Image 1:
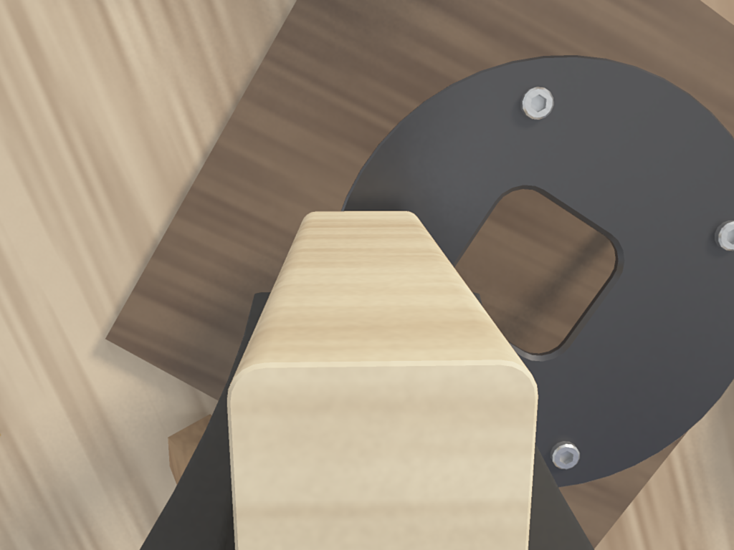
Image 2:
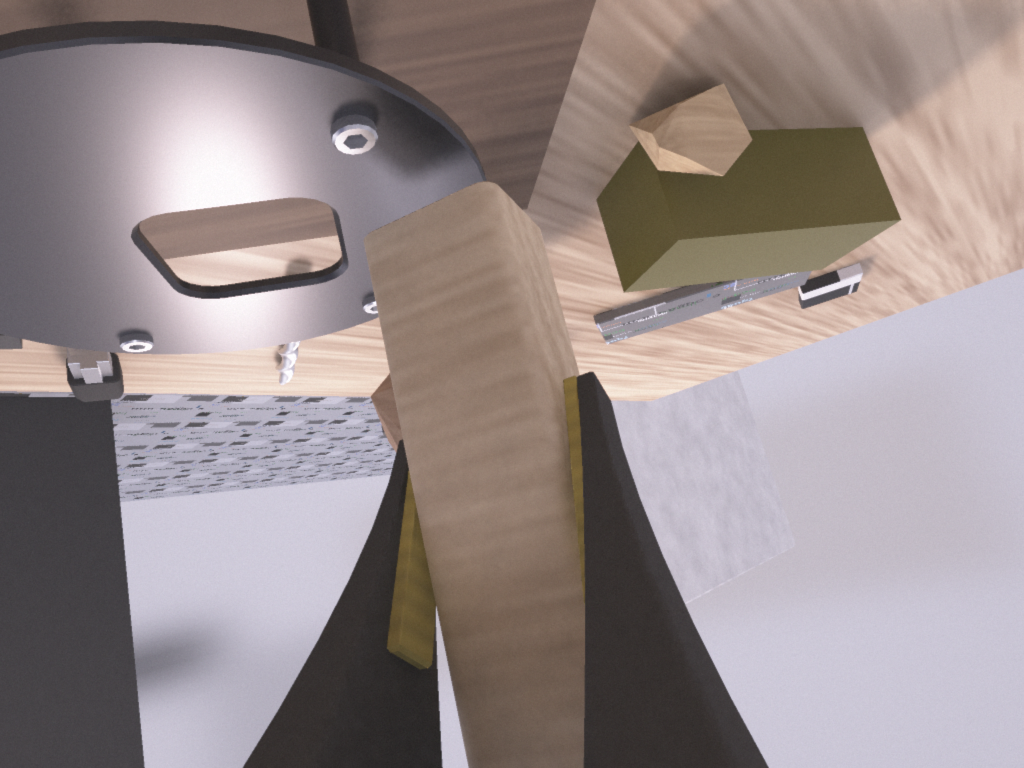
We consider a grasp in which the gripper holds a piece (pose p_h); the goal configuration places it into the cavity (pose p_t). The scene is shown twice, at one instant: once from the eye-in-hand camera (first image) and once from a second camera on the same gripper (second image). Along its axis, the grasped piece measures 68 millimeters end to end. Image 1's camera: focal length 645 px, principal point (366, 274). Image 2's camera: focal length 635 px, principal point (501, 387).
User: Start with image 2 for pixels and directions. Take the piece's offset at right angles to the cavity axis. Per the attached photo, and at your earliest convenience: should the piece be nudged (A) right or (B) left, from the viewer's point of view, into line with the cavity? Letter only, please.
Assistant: B
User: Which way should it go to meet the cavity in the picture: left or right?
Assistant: Left
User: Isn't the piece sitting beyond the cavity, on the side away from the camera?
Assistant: No
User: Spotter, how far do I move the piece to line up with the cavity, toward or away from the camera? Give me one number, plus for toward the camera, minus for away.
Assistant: -14.0 mm
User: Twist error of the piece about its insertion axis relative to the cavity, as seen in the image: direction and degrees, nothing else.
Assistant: counterclockwise 32°
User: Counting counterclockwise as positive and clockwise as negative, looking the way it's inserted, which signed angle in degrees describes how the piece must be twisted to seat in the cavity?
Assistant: -32°
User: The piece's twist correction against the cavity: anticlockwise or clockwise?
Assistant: The twist correction is clockwise.
